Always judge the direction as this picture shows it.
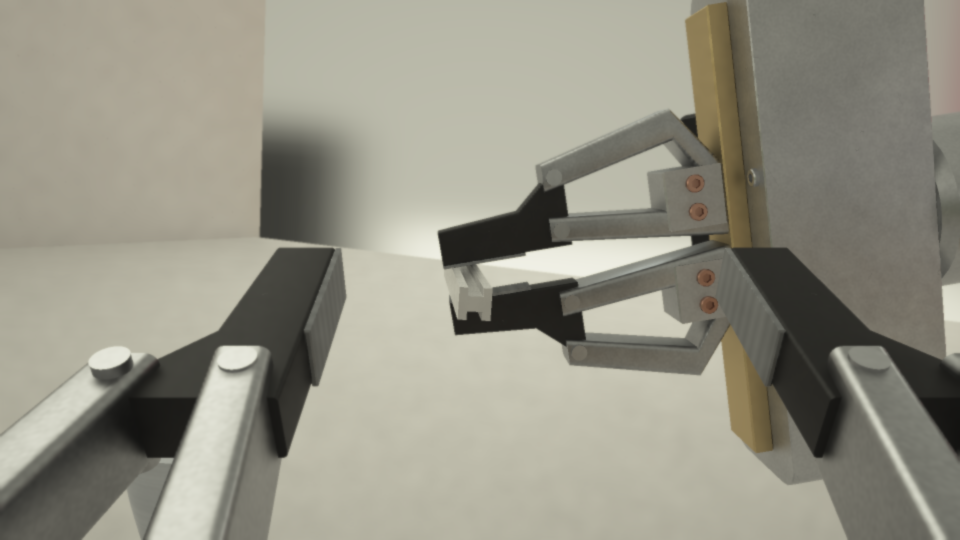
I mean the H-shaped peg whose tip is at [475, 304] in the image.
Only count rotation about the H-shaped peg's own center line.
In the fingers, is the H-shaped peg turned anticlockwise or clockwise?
Clockwise
